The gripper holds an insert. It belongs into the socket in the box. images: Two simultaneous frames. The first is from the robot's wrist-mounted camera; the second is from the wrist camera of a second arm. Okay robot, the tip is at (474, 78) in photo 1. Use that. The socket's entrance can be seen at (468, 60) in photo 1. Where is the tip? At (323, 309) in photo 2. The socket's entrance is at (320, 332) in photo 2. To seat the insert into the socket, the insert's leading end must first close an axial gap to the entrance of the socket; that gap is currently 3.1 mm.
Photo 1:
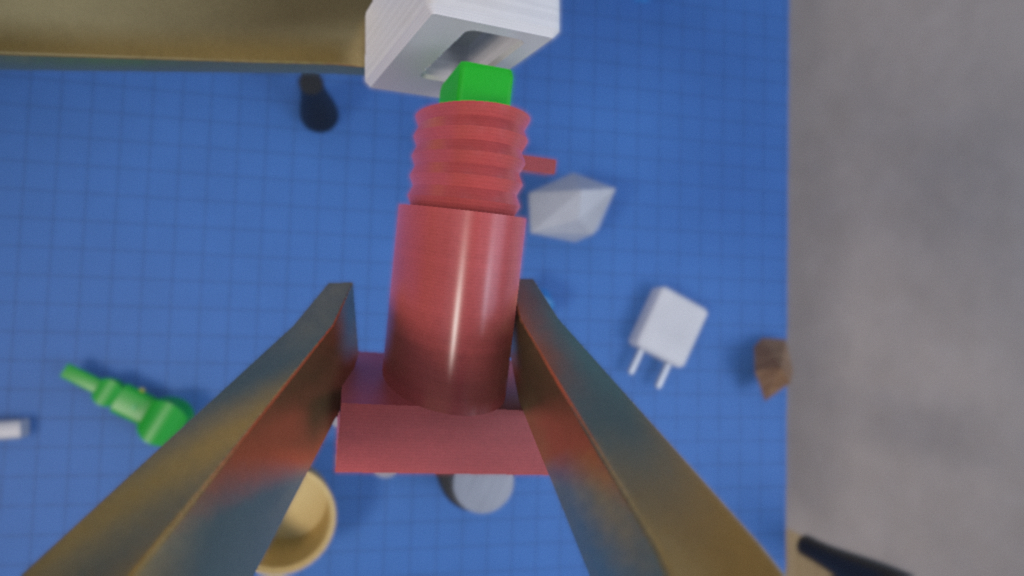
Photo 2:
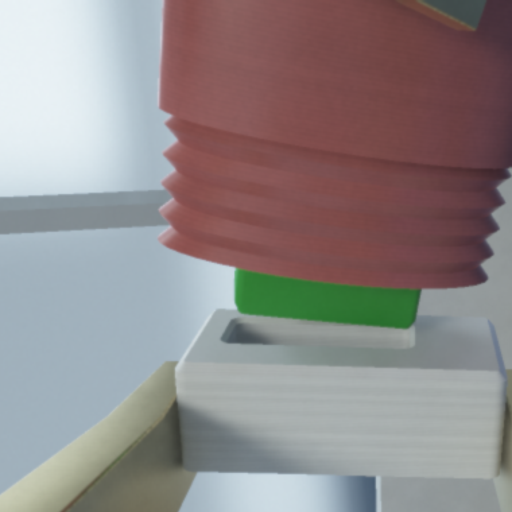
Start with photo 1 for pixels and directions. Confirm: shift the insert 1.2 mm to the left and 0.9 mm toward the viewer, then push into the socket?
Not yet. Tilt the insert's back end 5.7° to the right and 6.6° toward the viewer, pivoting on its tip. Roll it 10.9° clockwise, as seen from its back end. Then make that move, and push it straight in.

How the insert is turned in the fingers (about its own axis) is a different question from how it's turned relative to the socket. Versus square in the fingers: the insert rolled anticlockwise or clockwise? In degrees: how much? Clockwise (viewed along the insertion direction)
clockwise, 9.6°
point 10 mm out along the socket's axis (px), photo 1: (467, 112)
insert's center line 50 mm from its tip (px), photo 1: (446, 332)
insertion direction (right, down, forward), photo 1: [0.01, -1.00, 0.01]
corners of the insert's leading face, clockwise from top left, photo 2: (237, 289), (400, 305), (410, 329), (238, 313)
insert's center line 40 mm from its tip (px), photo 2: (364, 21)
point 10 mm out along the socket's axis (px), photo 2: (319, 266)
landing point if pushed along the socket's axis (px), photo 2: (324, 329)
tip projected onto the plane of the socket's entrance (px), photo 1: (474, 62)

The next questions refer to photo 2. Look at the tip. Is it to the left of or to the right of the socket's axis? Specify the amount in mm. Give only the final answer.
right, 0.5 mm

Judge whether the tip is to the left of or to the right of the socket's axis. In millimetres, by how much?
right, 0.5 mm
